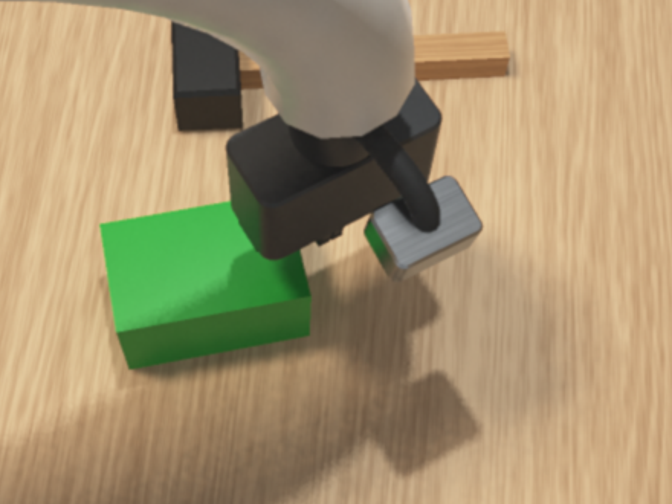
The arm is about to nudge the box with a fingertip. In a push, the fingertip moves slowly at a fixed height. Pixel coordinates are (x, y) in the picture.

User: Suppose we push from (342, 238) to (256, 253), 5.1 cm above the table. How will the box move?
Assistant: It slides along with almost no turn.
